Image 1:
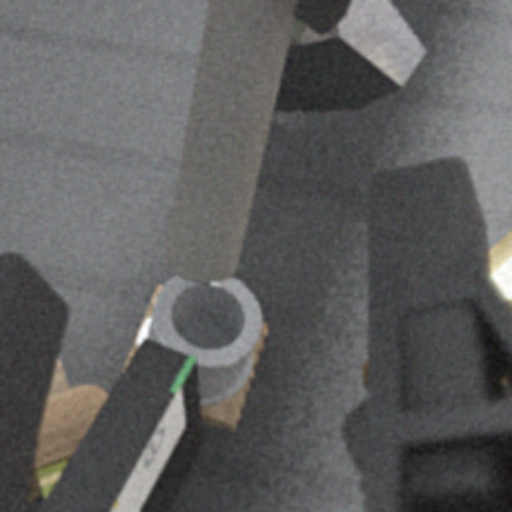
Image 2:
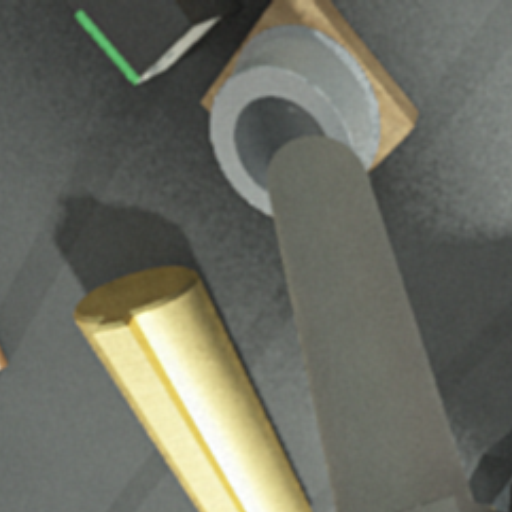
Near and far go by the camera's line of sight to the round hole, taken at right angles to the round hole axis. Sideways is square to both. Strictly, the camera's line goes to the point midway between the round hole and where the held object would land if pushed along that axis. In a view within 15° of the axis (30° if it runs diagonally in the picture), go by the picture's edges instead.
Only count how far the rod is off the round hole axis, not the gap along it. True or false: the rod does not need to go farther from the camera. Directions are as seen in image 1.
True
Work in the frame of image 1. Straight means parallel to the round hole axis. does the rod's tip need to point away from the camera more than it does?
yes
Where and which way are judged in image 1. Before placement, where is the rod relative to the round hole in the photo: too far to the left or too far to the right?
It's too far to the left.
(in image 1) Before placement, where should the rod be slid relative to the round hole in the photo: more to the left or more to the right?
It should be slid more to the right.
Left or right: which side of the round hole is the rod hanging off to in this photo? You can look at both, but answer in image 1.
left
